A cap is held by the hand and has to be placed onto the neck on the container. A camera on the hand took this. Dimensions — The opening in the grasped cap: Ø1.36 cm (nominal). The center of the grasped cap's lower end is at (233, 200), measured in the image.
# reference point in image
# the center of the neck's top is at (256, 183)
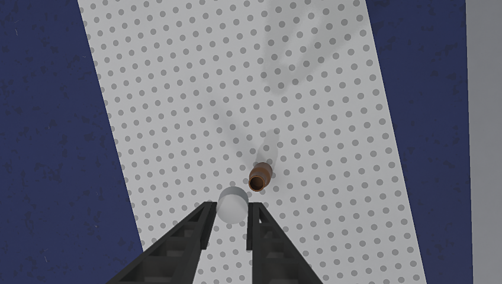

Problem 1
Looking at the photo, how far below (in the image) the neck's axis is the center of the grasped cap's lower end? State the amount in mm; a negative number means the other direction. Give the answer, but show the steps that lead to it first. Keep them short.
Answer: Leading end at (233, 200), neck at (256, 183)
Gap along the axis ≈ 56.8 mm
Pushed straight on, it lands at (248, 179)
Its miss has a component of 4.1 px up in the image
Scale that way ≈ 1.36 px/mm
Offset = 4.1 / 1.36 = 3.0 mm
So: -3.0

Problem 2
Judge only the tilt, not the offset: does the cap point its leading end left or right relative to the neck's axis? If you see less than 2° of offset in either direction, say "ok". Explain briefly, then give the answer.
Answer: Leading end at (233, 200)
10 mm back along its center line: (232, 207)
If it were straight, that would be at (230, 205)
The difference has a component of 2.3 px right
At about 1.92 px/mm, that's 2.3 / 1.92 = 1.2 mm
Its back end leans asin(1.2 / 10) = 7° that way, so its leading end points left
So: left

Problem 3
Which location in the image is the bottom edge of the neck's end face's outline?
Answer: (256, 191)

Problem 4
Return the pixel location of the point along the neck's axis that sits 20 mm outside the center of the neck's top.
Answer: (253, 190)

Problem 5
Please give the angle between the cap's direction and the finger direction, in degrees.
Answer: 0°

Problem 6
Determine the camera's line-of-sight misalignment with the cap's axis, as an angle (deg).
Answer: 23°

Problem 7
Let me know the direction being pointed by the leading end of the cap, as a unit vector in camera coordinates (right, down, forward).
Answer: [0.01, -0.20, 0.98]
